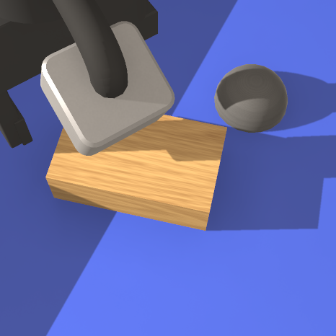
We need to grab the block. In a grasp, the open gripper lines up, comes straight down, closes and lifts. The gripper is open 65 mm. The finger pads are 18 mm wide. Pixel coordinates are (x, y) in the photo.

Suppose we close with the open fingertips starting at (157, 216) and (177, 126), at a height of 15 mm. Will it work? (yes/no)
yes
